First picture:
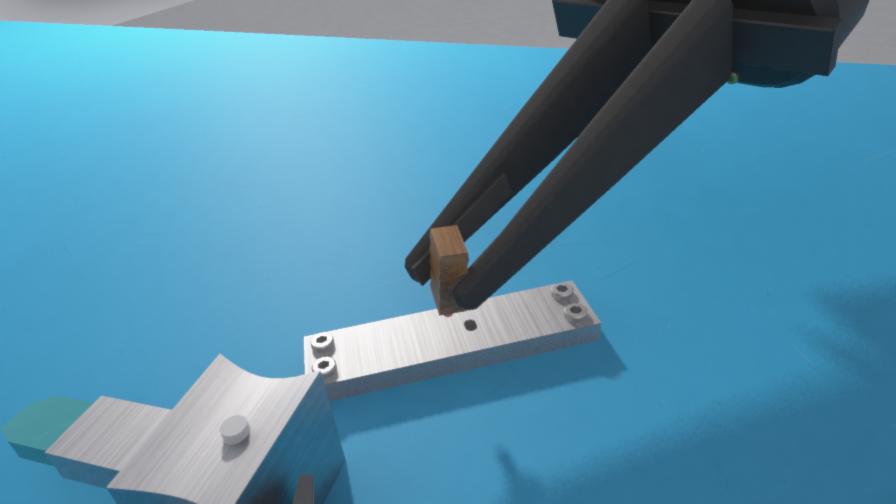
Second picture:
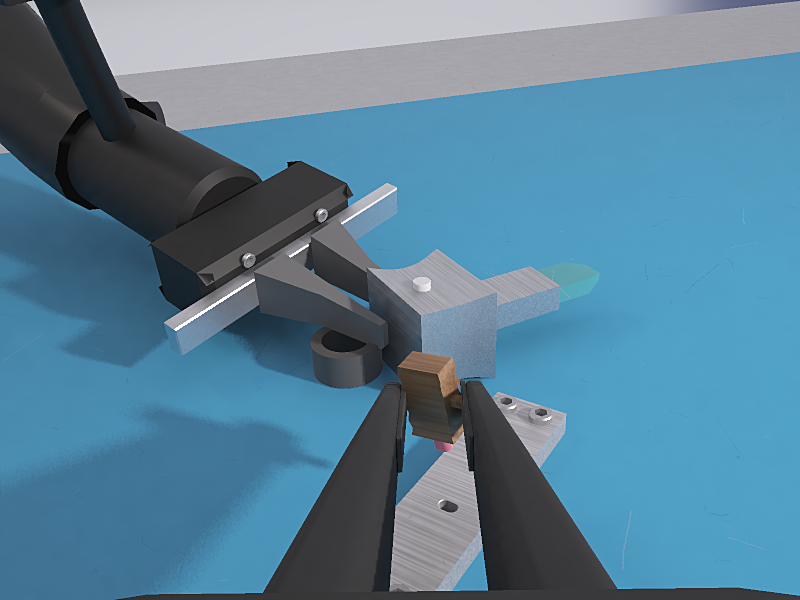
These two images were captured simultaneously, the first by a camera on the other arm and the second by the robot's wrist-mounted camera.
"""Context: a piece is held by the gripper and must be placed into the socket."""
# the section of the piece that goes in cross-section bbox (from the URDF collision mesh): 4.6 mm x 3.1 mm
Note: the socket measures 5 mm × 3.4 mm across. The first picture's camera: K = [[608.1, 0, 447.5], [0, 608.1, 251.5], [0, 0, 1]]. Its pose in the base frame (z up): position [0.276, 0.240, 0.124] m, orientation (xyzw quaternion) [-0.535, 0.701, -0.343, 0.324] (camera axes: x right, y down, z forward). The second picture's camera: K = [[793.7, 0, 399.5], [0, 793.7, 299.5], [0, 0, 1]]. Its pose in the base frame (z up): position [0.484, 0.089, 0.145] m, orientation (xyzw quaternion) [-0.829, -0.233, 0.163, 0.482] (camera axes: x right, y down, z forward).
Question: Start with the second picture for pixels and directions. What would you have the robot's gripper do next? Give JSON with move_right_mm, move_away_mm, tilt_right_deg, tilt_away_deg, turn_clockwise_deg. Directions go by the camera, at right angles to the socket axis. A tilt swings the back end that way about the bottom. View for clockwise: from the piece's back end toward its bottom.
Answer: {"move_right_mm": 0.7, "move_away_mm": -8.8, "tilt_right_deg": 9, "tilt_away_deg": 0, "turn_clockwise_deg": 1}
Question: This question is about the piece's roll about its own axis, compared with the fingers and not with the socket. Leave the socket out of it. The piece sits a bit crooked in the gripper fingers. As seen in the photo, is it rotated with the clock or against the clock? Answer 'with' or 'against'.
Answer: with
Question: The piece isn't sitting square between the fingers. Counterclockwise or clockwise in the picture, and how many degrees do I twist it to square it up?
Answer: Counterclockwise, 31°
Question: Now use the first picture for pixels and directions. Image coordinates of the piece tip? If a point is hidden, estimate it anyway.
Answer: (447, 311)
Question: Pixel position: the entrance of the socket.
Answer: (470, 325)
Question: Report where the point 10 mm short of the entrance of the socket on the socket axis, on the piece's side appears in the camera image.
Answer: (468, 298)
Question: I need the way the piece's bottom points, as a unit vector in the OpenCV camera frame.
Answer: [-0.02, 0.76, 0.65]
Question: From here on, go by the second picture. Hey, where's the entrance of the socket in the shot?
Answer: (448, 505)
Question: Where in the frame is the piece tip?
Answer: (444, 447)
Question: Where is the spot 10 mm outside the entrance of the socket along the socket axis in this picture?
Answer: (447, 474)
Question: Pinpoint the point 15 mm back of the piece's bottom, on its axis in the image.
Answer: (432, 398)
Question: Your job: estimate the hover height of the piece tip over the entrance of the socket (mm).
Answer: 10.9 mm
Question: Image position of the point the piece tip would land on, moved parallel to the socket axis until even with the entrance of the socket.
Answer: (444, 481)
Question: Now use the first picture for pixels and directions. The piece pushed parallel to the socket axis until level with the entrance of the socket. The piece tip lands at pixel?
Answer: (450, 341)
